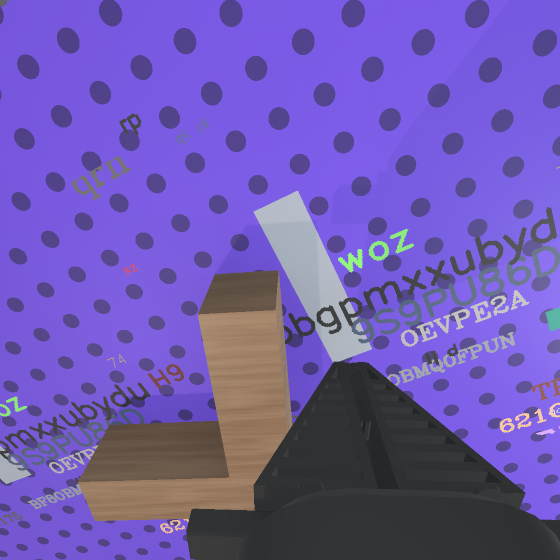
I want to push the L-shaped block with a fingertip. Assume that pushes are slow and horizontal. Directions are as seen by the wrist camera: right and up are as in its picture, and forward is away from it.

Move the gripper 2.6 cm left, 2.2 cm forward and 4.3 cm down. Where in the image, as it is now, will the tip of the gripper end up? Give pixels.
(277, 464)

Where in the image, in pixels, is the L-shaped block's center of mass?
(221, 428)

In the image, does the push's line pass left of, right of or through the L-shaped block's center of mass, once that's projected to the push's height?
Right of it

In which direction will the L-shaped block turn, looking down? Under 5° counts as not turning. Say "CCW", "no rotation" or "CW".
CW

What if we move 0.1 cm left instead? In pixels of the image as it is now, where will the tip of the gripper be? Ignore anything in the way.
(345, 370)

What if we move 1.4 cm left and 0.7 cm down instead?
(309, 390)
